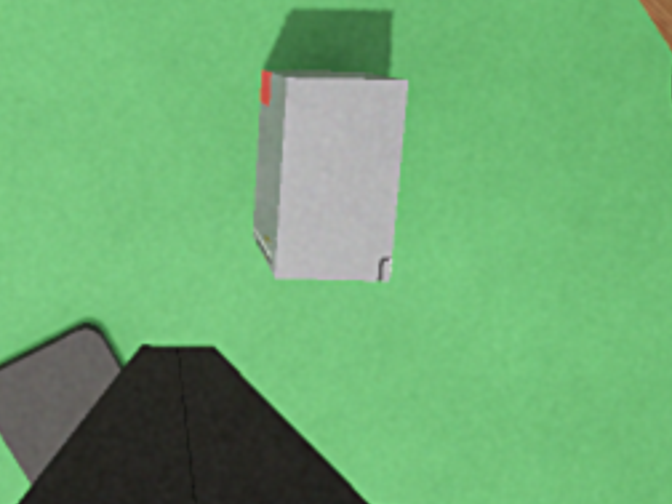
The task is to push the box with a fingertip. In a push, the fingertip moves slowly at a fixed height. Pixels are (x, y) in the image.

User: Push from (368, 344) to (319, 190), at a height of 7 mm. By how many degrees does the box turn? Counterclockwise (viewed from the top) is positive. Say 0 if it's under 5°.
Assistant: 0

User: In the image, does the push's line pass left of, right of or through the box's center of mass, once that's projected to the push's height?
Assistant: Through it

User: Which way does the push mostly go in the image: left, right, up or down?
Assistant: up
